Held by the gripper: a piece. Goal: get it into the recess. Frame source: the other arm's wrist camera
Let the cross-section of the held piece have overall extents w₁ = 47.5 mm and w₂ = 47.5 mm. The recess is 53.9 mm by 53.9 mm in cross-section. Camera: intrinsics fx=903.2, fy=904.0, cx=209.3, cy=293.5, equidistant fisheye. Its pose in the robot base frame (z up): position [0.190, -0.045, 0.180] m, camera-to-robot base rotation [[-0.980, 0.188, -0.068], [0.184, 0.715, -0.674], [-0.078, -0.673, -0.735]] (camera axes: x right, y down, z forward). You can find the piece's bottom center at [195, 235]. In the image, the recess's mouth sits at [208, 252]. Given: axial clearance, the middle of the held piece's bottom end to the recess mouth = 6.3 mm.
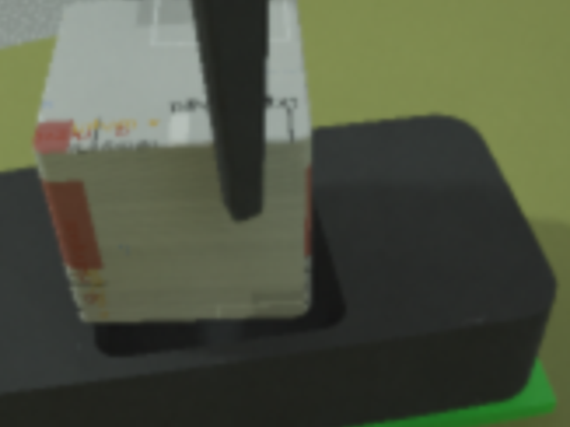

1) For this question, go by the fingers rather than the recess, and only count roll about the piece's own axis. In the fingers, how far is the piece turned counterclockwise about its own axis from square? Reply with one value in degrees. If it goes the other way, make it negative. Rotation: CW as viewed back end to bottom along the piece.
-20.4
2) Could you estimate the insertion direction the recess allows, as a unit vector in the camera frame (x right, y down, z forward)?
[0.08, 0.67, 0.74]
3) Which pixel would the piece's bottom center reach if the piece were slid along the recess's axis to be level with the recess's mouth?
[198, 255]
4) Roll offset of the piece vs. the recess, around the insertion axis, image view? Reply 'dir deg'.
cw 7.6
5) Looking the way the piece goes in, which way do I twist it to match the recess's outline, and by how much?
Counterclockwise, 7.6°
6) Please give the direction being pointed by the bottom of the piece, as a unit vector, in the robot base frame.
[0.00, -0.05, -1.00]
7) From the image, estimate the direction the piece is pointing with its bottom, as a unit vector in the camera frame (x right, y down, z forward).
[0.07, 0.64, 0.77]
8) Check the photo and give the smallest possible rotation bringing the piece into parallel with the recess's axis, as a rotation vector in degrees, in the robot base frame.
[3, 0, 0]
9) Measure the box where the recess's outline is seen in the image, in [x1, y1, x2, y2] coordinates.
[89, 163, 351, 361]
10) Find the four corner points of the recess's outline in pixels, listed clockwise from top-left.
[89, 192], [303, 163], [351, 325], [94, 361]
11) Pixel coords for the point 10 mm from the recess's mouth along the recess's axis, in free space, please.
[205, 220]
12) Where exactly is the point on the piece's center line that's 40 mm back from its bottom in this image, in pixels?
[178, 92]
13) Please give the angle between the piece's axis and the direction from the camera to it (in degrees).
43.5 deg
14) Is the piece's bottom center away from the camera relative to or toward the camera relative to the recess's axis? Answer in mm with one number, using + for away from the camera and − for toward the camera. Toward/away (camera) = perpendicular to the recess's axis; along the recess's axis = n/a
-0.6
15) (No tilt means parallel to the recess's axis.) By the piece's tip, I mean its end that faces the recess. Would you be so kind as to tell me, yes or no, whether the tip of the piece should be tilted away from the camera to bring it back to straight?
No
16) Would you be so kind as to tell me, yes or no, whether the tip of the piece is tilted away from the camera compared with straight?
Yes
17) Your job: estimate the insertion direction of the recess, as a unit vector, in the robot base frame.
[0.00, 0.00, -1.00]
